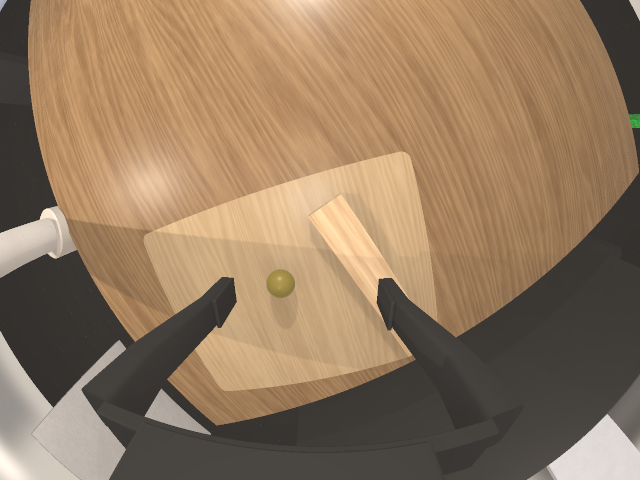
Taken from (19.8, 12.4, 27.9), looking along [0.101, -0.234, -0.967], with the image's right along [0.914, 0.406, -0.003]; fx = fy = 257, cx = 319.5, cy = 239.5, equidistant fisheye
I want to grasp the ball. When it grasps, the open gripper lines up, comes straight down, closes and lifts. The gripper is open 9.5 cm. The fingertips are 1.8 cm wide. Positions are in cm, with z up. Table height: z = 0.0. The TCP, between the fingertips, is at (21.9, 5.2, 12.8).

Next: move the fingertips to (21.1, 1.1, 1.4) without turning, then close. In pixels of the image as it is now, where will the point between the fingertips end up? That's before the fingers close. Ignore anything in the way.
(290, 273)

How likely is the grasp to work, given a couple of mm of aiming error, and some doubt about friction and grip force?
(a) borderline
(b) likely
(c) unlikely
b

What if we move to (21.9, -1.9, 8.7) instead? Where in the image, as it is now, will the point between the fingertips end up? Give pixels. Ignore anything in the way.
(278, 333)

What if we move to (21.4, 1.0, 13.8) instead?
(273, 343)

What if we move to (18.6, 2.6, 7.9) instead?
(262, 276)

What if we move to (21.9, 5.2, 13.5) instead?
(304, 296)

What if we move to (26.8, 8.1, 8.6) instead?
(378, 260)

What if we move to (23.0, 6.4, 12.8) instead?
(328, 282)

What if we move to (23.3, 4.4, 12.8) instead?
(320, 309)

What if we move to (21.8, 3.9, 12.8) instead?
(296, 307)
